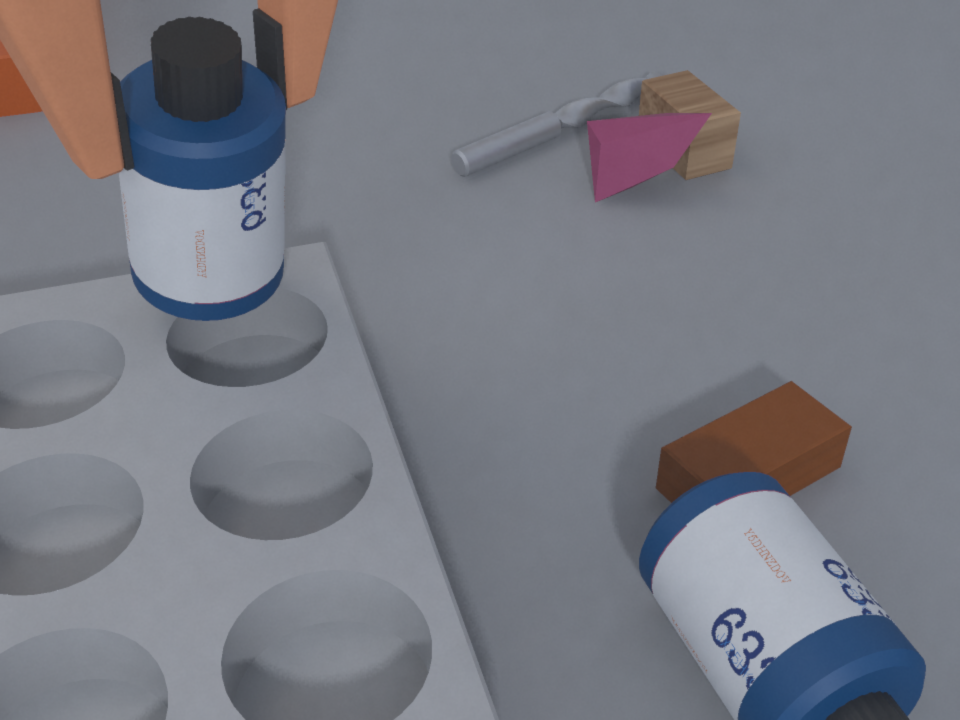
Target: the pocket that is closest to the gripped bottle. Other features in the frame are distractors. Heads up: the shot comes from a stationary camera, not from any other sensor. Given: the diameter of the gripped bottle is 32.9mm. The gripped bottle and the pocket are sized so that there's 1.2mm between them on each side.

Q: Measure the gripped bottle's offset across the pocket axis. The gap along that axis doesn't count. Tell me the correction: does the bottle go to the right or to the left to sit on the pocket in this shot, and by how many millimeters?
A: To the right, 6.2 millimeters
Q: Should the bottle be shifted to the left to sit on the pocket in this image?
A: No
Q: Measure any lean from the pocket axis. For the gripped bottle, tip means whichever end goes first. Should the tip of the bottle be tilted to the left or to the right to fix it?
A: The tip should be tilted to the right.
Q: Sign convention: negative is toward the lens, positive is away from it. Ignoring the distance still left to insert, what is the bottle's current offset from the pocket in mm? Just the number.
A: 11.7
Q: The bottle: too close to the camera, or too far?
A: Too far
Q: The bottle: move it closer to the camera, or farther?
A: Closer
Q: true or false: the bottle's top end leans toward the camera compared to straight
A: true
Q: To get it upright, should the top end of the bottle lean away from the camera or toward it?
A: away
